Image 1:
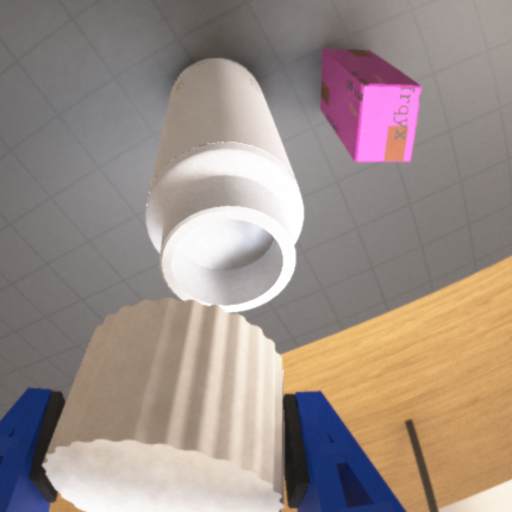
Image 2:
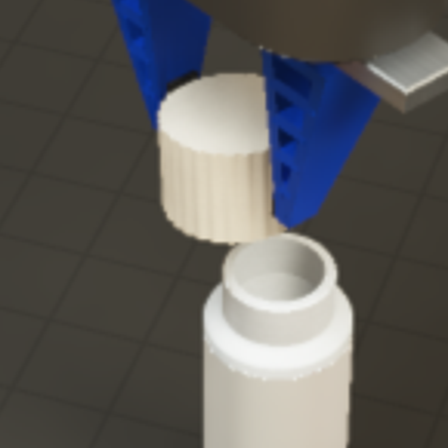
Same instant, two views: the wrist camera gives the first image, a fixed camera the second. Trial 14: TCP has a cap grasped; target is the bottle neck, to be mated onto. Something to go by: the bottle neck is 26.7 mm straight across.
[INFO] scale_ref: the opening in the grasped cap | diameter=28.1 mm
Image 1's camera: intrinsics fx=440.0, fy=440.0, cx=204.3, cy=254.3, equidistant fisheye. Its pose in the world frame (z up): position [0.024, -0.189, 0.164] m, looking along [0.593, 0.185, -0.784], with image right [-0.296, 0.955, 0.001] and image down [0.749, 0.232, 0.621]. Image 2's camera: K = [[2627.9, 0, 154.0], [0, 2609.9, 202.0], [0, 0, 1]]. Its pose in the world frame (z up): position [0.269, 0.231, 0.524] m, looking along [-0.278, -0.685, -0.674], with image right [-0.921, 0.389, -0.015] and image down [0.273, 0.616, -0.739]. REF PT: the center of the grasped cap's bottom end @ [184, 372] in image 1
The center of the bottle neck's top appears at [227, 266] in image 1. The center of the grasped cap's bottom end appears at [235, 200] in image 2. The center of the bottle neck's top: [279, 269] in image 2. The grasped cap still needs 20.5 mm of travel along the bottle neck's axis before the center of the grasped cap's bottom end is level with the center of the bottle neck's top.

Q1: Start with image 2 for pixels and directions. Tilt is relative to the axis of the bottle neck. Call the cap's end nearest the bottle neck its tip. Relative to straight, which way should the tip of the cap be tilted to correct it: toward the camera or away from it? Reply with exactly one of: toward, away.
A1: away
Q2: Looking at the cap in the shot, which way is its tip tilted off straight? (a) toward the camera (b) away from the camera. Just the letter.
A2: a
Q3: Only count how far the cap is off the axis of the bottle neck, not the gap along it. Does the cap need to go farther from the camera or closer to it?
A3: Closer to the camera, by 1.5 mm.
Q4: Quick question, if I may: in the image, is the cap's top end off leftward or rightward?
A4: It is off 1.8° leftward.
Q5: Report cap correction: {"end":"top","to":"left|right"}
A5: {"end":"top","to":"right"}
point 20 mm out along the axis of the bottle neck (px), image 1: [232, 345]
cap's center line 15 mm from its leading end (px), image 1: [170, 446]
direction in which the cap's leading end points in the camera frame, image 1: [0.11, -0.57, 0.81]
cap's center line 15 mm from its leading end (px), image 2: [234, 146]
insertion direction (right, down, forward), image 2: [0.02, 0.74, 0.67]
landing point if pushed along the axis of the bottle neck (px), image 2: [235, 264]
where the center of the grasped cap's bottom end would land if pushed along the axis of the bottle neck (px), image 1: [187, 290]
